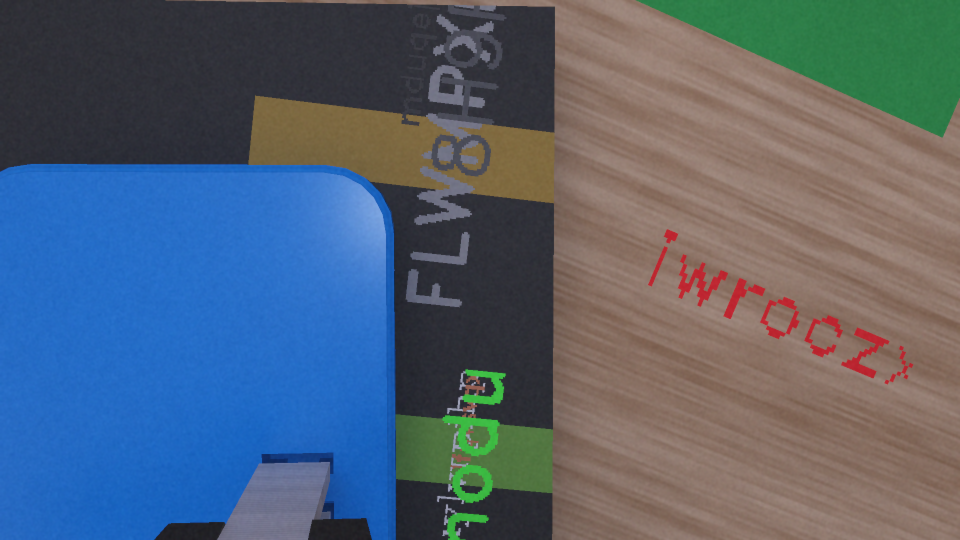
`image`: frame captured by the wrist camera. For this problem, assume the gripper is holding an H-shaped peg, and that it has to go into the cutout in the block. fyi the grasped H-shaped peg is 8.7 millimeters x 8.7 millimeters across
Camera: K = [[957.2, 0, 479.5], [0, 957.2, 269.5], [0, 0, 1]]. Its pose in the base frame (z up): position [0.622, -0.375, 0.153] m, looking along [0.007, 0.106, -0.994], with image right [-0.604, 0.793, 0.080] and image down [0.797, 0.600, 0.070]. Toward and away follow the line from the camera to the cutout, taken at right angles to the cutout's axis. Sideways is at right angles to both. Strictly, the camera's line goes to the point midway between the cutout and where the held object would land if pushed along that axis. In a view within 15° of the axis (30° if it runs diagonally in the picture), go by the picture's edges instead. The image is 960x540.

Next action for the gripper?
It's lined up and straight, so guide it straight in.

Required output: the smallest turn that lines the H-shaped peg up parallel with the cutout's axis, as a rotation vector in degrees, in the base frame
[0, 0, 0]

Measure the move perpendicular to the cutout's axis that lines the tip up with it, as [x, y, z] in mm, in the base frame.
[-0.1, 0.0, 0.0]

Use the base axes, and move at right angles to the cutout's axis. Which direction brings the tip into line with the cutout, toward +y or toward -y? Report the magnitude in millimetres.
0 mm

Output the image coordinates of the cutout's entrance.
[298, 488]

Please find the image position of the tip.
[295, 497]

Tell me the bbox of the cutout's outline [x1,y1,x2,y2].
[261, 452, 334, 523]

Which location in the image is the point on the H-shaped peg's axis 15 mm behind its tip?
[279, 538]

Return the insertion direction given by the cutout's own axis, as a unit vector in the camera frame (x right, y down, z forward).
[-0.08, -0.07, 0.99]

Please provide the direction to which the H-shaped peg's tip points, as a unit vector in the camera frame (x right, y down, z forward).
[-0.08, -0.07, 0.99]

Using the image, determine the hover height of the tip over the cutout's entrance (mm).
4 mm

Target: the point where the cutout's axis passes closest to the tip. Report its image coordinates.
[295, 496]

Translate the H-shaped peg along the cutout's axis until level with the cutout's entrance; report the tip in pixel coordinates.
[298, 488]
